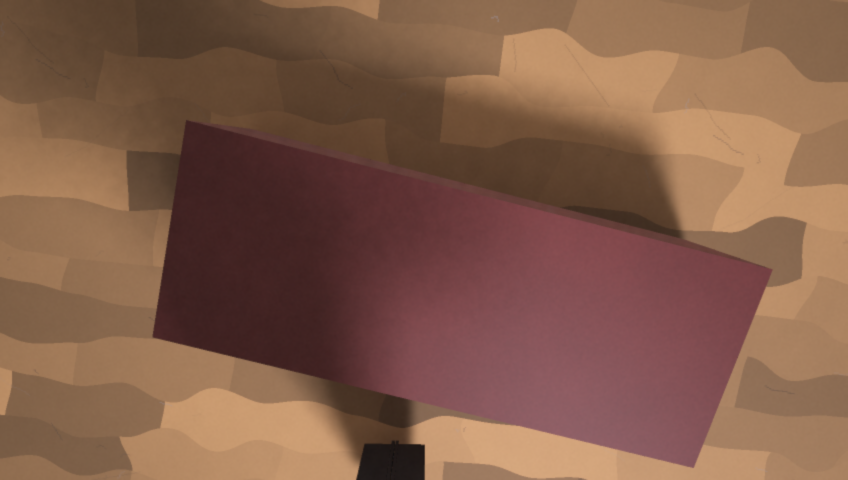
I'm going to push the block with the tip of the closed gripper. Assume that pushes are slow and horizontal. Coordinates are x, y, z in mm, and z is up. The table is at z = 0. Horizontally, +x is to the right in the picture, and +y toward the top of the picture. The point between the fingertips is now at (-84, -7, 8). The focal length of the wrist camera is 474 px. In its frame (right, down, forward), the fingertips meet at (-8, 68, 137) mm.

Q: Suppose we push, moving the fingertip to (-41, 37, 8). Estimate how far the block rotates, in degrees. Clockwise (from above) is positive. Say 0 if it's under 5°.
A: -23
